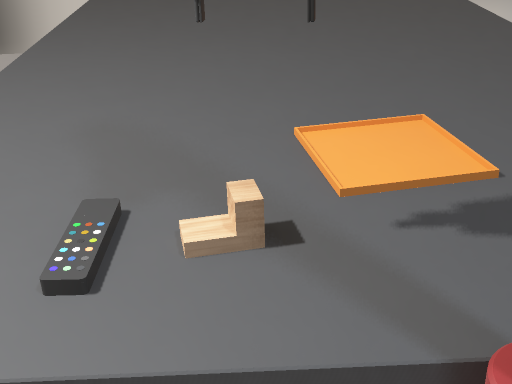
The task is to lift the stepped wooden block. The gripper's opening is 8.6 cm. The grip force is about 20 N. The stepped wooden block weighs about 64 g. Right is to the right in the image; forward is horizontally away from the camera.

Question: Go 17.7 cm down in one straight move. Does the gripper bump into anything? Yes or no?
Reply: No
